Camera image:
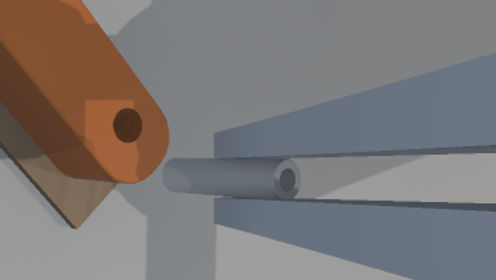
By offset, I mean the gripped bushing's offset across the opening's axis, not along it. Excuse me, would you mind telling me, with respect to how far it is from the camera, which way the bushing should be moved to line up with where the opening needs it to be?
Nearer the camera
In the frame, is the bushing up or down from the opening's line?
It's down from the line in the frame.
